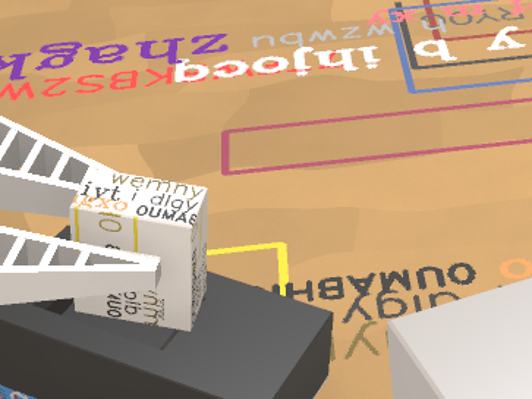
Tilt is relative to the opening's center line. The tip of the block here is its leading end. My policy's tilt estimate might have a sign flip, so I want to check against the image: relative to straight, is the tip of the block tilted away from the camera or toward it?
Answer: The tip is tilted away from the camera.
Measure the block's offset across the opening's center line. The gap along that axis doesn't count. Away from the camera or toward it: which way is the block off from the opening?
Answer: toward
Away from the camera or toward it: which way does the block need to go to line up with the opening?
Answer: away
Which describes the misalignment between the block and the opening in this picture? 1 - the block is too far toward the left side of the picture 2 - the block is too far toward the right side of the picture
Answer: 2
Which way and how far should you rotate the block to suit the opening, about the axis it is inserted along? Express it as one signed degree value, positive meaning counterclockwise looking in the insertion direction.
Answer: -13°
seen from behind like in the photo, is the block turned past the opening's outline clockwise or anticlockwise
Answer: anticlockwise
